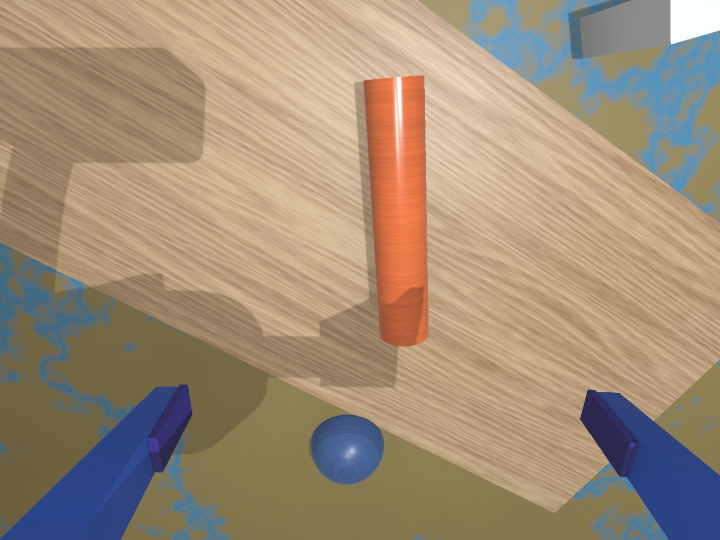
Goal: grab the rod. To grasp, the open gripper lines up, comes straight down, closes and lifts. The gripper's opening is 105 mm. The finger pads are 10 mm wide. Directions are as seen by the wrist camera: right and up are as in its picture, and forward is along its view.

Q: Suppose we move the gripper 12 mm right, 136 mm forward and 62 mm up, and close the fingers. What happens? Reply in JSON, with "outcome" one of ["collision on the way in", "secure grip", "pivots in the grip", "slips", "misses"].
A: {"outcome": "secure grip"}
